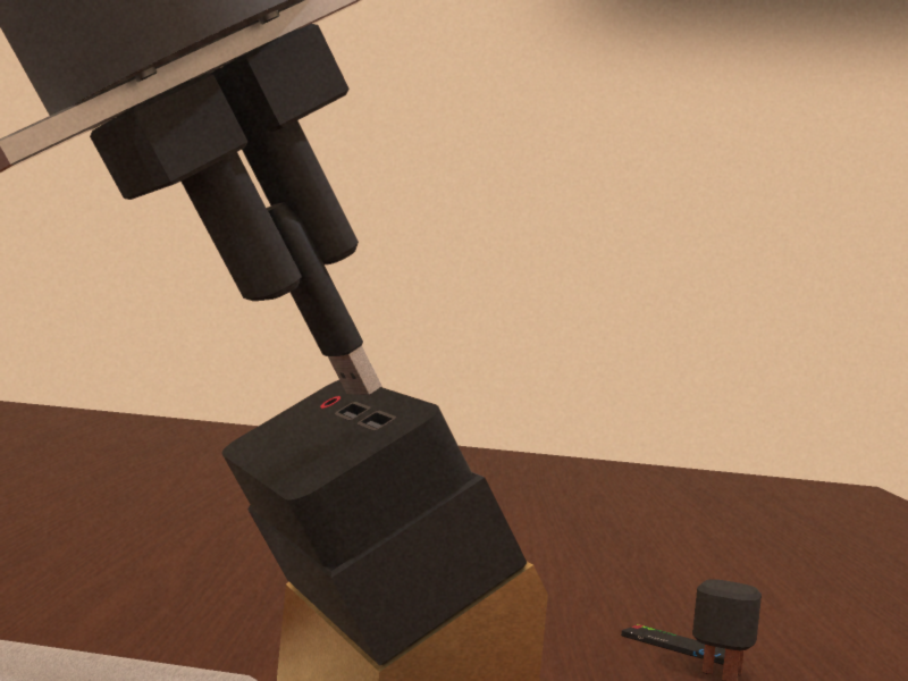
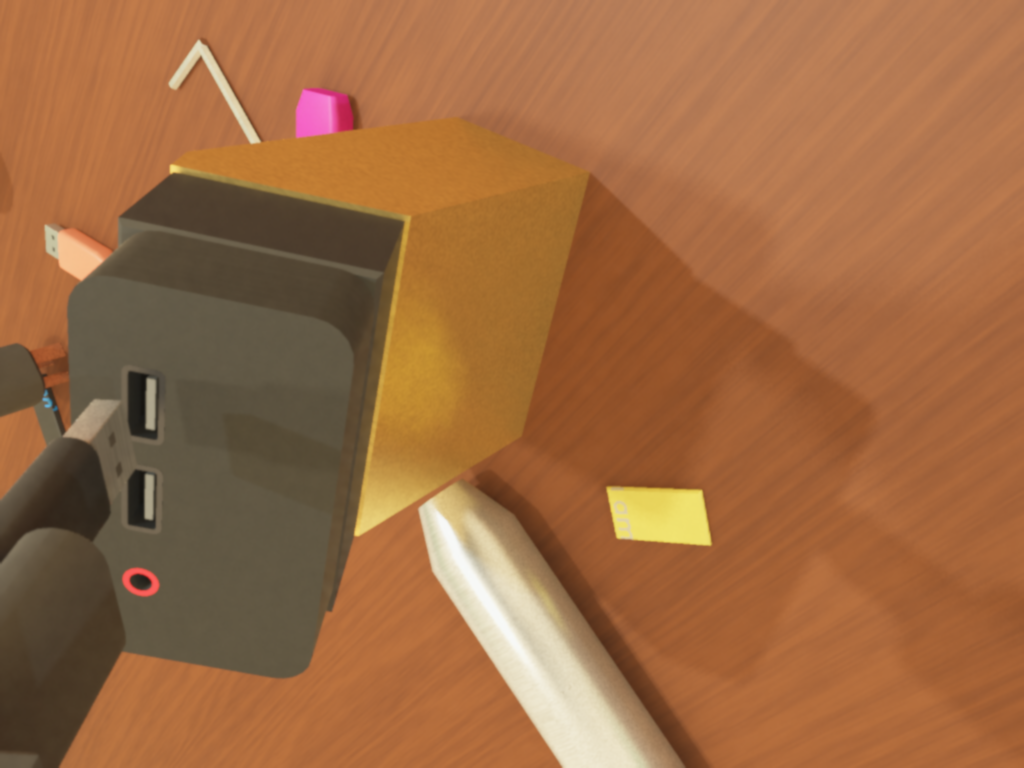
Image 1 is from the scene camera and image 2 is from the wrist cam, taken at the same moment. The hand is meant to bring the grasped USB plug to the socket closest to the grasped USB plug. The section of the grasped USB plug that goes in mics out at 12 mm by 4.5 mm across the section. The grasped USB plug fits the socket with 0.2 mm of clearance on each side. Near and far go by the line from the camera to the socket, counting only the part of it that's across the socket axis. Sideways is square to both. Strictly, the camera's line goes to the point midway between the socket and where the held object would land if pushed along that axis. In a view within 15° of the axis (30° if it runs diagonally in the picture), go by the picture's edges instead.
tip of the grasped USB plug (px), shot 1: [364, 390]
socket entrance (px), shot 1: [376, 420]
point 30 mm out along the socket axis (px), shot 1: [323, 317]
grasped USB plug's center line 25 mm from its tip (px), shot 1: [320, 304]
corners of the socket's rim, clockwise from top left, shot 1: [360, 422], [376, 412], [393, 418], [376, 428]
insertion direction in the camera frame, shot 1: [0.42, 0.87, 0.26]
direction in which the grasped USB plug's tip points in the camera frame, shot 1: [0.42, 0.87, 0.26]
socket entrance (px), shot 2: [143, 406]
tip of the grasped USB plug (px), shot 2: [116, 433]
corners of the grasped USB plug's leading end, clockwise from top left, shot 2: [93, 398], [123, 399], [138, 466], [109, 465]
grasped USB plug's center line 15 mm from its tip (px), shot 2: [71, 492]
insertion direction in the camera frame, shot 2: [0.03, -0.49, 0.87]
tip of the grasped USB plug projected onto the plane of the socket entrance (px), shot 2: [138, 404]
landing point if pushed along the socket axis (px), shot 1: [379, 418]

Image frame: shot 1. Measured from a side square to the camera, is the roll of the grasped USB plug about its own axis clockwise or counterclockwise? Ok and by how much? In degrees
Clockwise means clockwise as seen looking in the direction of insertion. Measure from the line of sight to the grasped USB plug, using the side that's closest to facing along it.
25° counterclockwise

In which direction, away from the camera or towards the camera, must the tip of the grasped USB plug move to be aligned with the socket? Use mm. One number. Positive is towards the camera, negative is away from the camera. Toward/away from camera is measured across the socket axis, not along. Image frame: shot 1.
+0.1

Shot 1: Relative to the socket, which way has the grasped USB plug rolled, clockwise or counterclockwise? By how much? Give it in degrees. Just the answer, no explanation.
11° counterclockwise

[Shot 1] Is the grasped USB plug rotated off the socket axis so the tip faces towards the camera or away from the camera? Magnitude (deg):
0°

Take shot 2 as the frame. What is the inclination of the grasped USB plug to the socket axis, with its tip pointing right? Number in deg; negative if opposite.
0
